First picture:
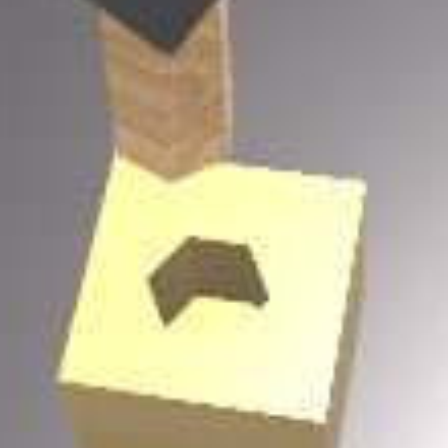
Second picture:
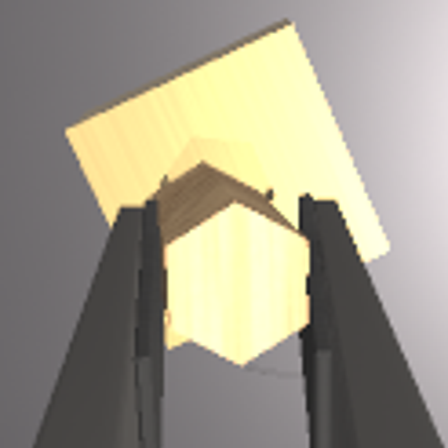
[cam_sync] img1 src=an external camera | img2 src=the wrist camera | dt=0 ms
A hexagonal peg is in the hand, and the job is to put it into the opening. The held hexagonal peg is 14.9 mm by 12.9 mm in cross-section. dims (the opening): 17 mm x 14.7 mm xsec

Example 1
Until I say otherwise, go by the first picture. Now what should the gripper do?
Tilt the hexagonal peg's back end 5° toward the camera, pivoting on its leading end. Turn it 23° counterclockwise, as seen from its back end. Move the hexagonal peg 1.4 mm right. Then slide it straight in.
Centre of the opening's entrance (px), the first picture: (208, 288)
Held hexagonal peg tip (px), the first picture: (175, 131)
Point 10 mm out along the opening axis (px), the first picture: (203, 253)
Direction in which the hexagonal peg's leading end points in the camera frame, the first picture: [0.04, 0.63, 0.77]
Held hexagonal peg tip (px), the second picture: (205, 223)
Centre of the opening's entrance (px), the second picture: (216, 190)
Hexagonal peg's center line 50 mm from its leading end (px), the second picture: (238, 283)
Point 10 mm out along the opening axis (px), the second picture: (215, 200)
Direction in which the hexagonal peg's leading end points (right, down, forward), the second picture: [-0.06, -0.23, 0.97]
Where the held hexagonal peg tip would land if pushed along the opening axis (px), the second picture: (212, 182)
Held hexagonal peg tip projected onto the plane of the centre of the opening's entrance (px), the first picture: (197, 287)
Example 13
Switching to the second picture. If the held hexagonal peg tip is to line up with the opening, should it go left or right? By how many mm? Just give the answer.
Right, 0.7 mm
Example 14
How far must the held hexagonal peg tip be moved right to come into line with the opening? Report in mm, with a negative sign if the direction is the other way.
0.7
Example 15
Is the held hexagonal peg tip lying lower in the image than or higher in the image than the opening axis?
Higher
